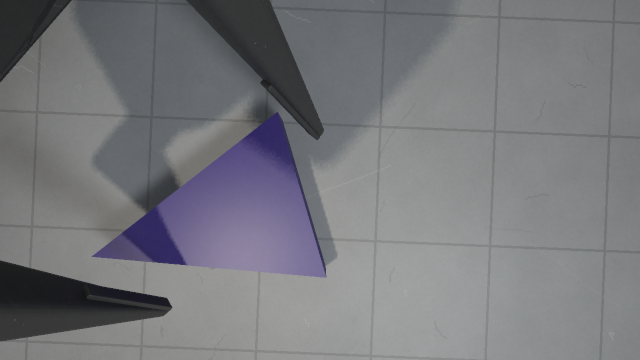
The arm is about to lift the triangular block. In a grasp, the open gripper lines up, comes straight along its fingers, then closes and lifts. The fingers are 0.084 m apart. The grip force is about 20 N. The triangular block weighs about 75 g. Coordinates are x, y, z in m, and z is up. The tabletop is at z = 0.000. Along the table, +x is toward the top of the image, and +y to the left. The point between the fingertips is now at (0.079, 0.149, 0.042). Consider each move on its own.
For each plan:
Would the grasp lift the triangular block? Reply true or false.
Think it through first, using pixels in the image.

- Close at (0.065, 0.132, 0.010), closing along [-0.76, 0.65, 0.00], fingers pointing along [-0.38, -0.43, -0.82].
Open fingertips: (232, 313) and (350, 176)
Their height above the table: 0.010 m
Way in: clear.
The fingers overlap it by 0.018 m from their tips.
They meet a corner or a slope.
That's too steep for friction to hold.
Answer: false

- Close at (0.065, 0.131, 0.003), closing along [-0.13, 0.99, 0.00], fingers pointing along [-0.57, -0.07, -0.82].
Open fingertips: (208, 253) and (380, 231)
Their height above the table: 0.003 m
Way in: a finger hits the triangular block at (187, 222).
Answer: false
